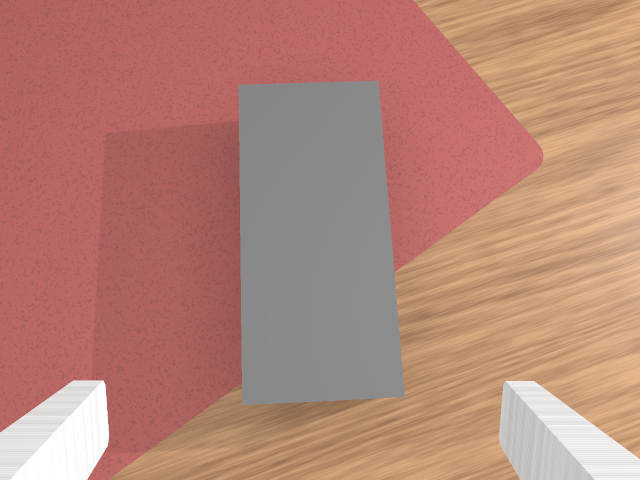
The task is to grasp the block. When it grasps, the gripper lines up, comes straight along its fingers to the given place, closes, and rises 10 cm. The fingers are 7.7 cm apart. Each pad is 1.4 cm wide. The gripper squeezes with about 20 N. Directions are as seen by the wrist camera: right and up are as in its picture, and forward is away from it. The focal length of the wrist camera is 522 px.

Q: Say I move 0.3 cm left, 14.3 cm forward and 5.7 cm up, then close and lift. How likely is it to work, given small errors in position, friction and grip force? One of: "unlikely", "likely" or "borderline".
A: likely

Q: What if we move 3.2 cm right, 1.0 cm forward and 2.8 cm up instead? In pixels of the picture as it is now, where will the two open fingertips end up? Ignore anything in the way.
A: (278, 266) and (634, 268)

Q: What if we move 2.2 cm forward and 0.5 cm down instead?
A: (145, 402) and (469, 402)
